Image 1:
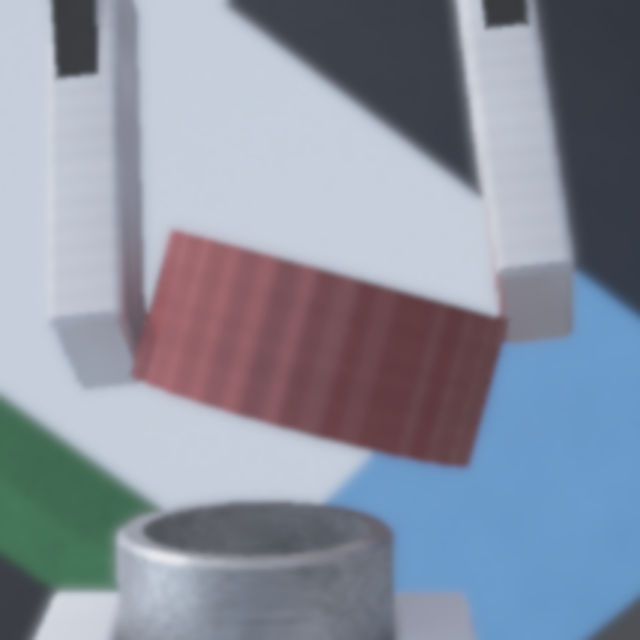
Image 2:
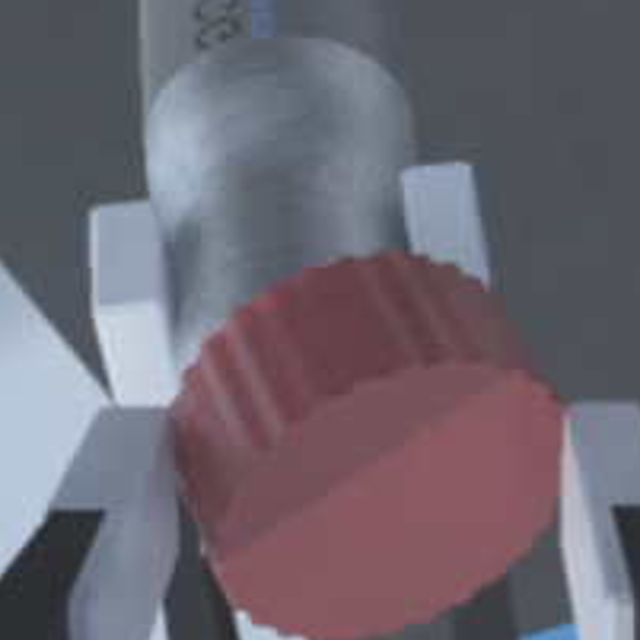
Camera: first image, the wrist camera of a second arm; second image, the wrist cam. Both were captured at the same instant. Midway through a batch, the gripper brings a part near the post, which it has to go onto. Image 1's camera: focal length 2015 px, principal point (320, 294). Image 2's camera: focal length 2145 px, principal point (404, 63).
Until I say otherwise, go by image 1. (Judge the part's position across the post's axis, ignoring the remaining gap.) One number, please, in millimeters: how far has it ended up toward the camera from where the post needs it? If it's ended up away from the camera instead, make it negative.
-9.5 mm
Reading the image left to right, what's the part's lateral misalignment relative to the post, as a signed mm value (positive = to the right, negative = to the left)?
+3.2 mm
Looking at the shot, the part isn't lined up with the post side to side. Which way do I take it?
Left
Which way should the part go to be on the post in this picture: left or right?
left
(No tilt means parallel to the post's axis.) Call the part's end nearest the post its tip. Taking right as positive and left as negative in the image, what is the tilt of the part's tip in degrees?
-15.5°
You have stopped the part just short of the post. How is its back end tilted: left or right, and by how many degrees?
Right, 15.5°
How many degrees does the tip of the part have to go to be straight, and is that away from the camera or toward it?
5.8°, away from the camera
